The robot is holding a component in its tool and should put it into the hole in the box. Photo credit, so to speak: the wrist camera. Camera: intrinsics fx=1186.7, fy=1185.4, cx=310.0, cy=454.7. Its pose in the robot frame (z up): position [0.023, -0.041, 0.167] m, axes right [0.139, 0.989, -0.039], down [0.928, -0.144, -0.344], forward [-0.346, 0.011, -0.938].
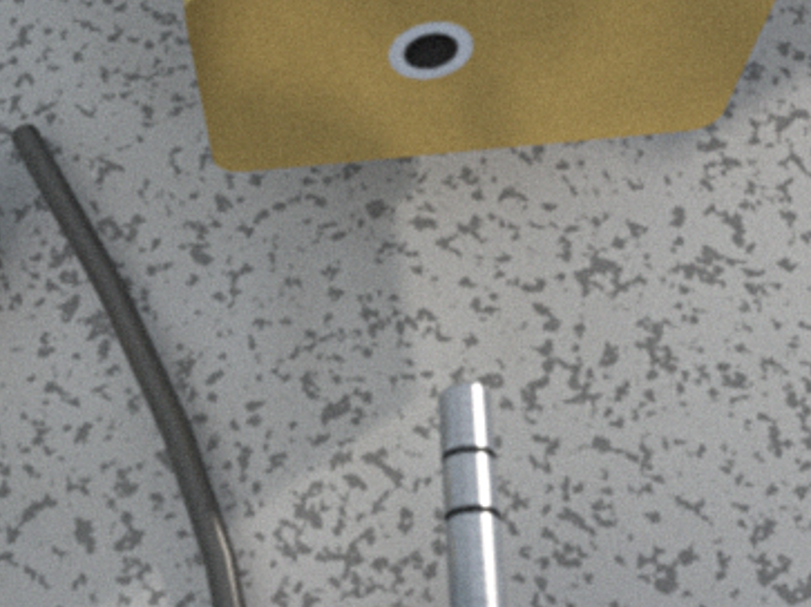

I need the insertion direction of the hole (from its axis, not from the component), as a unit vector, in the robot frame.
[-1.00, 0.06, 0.00]
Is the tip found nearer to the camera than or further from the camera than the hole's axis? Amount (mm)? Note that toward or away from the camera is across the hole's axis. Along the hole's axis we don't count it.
14.1 mm further
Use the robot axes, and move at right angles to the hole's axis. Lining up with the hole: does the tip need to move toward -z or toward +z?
+z
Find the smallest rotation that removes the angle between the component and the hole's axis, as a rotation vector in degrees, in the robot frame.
[0, 7, 4]
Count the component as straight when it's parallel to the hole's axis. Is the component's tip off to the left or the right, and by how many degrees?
The right, 3°
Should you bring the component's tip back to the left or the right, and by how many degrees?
The left, 3°
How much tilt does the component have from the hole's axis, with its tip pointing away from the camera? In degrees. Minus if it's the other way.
7
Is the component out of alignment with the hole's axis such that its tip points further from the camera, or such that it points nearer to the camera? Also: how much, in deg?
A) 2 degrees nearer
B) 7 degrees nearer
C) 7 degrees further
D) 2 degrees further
C
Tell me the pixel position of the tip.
(463, 390)
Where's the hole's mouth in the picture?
(430, 51)
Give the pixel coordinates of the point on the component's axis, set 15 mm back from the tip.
(471, 504)
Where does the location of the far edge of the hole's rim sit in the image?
(433, 68)
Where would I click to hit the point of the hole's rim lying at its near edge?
(428, 33)
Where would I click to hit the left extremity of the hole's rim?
(403, 56)
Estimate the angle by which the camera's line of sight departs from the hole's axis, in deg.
52
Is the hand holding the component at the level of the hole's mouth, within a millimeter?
no
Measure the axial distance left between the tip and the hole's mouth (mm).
38.5
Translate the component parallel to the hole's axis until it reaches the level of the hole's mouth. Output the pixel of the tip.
(426, 122)
